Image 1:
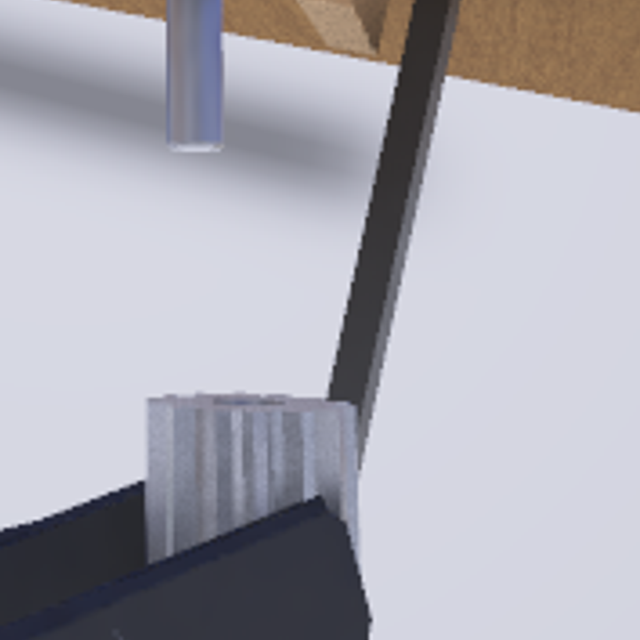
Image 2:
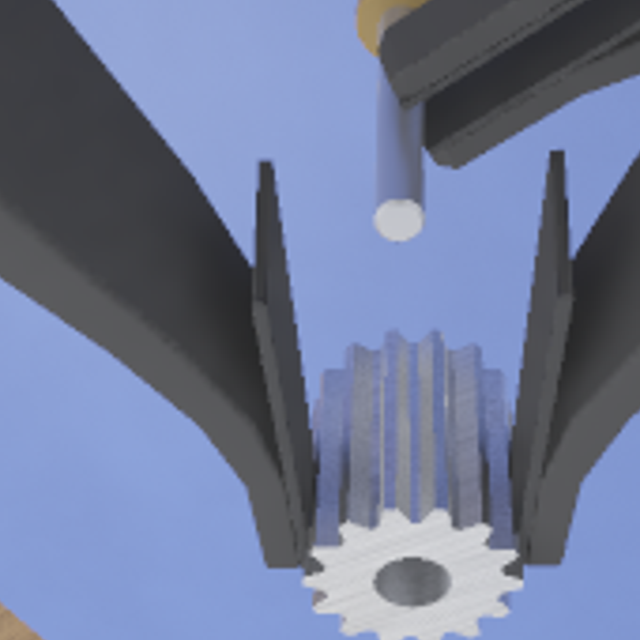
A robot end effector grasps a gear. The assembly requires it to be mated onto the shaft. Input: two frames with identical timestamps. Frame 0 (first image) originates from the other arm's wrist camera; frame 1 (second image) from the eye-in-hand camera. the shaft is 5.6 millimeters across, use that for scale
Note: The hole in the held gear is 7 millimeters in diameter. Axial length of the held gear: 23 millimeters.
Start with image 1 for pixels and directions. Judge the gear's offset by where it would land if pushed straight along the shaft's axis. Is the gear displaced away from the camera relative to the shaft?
Yes

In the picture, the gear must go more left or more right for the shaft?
More left
